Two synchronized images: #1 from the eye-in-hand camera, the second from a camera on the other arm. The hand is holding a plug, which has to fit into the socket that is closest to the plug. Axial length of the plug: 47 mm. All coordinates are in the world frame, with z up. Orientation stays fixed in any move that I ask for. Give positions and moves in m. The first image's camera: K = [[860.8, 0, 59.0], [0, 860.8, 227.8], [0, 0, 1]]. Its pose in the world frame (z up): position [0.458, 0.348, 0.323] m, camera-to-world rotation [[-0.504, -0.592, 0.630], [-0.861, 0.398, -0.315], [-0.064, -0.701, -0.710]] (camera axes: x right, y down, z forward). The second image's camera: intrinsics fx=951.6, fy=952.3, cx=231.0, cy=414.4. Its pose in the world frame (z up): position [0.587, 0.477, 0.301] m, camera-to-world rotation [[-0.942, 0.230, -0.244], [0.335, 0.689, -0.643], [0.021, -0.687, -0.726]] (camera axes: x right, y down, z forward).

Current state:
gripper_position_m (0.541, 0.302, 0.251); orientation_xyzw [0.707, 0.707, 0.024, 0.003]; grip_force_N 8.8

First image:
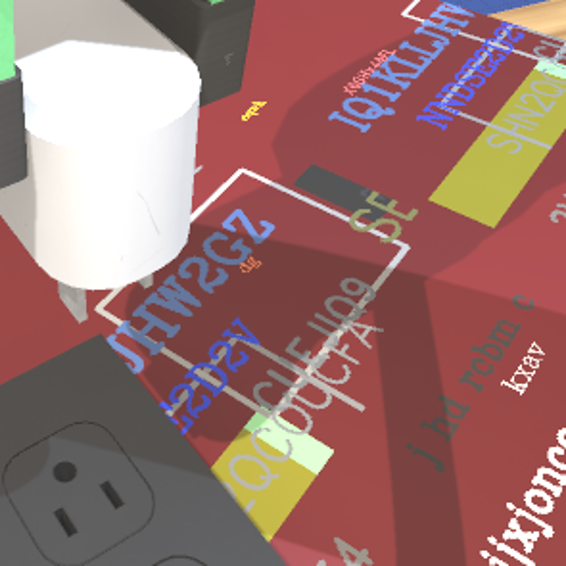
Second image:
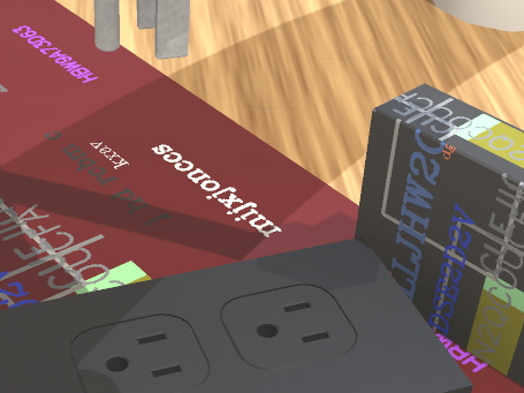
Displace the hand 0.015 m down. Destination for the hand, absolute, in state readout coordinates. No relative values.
(0.541, 0.302, 0.236)

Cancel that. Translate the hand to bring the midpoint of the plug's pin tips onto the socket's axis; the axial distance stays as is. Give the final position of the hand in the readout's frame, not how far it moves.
(0.546, 0.306, 0.251)
